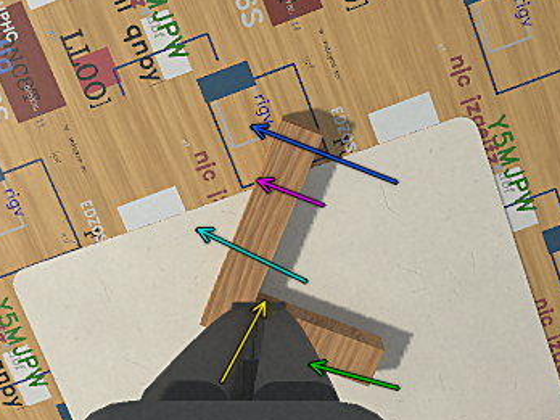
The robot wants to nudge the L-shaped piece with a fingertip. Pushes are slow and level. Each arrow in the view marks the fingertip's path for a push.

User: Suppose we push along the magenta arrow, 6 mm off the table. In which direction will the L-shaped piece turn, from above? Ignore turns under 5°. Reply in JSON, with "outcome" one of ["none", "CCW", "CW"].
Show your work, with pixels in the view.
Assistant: The push goes from (322, 205) to (258, 180).
In the view, it goes mostly left.
The center of mass is at (280, 271).
The push's line passes above the center of mass.
Pushing left, above the center of mass, turns it counterclockwise.
Answer: {"outcome": "CCW"}
